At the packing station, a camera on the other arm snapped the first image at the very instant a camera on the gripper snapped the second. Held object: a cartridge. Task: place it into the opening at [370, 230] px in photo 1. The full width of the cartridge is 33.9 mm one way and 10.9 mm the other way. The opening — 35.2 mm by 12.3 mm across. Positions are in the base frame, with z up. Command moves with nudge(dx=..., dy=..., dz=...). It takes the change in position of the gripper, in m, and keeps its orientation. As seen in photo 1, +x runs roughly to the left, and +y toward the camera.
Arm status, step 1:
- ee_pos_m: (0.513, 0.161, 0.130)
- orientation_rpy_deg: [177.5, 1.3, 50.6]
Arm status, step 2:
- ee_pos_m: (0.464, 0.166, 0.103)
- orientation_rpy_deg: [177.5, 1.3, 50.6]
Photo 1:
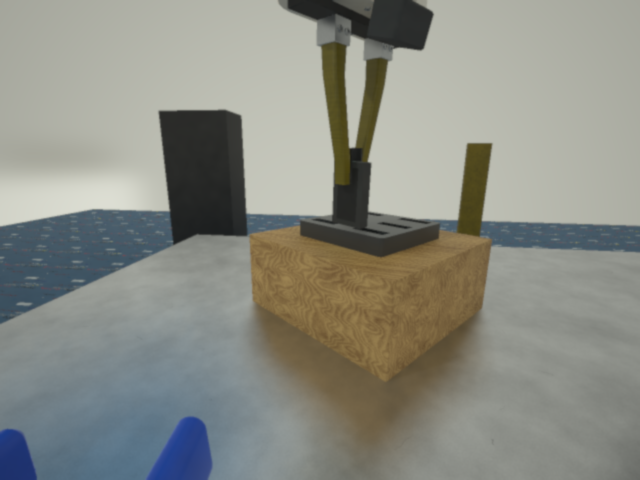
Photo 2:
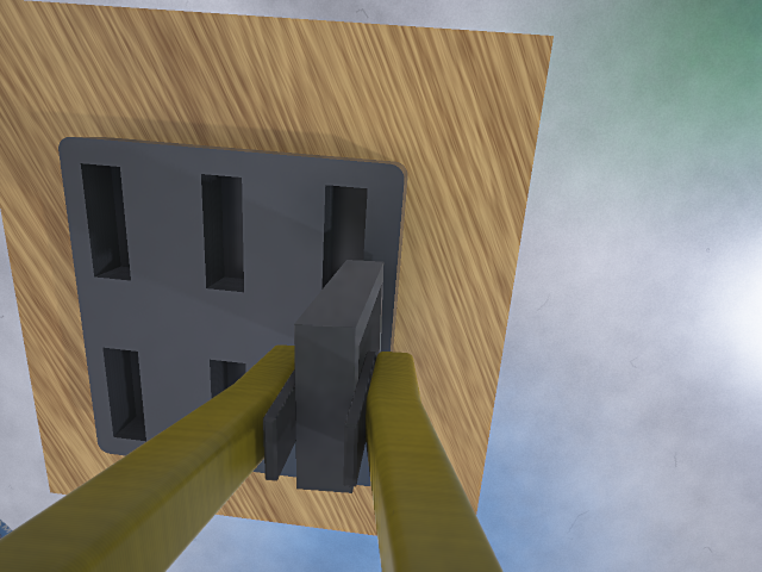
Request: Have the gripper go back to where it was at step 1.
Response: nudge(dx=0.049, dy=-0.005, dz=0.027)
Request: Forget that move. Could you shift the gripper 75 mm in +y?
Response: nudge(dx=0.000, dy=0.075, dz=0.000)
